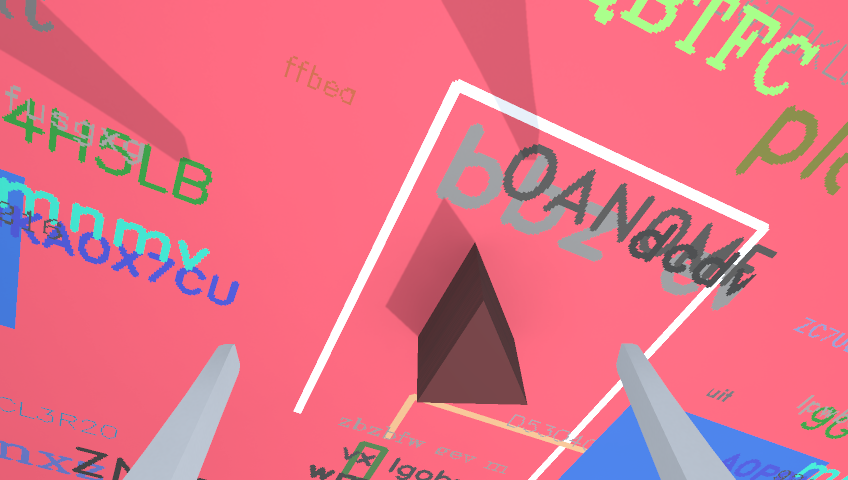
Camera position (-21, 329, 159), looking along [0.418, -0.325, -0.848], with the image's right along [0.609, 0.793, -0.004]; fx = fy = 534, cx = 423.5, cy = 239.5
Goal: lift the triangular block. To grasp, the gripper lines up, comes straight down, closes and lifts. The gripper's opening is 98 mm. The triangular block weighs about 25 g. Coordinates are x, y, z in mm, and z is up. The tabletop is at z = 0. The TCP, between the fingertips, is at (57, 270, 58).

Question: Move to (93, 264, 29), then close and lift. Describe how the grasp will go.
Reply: It's held firmly, and lifts cleanly.

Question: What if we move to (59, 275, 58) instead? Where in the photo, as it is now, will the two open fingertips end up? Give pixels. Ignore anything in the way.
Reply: (256, 350) and (640, 349)

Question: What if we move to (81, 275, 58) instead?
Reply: (314, 397) and (674, 396)

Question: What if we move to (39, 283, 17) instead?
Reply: (261, 203) and (589, 201)

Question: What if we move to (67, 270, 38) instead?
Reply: (281, 326) and (612, 325)

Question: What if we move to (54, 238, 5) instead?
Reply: (214, 282) and (487, 282)

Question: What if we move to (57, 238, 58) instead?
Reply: (159, 406) and (513, 405)
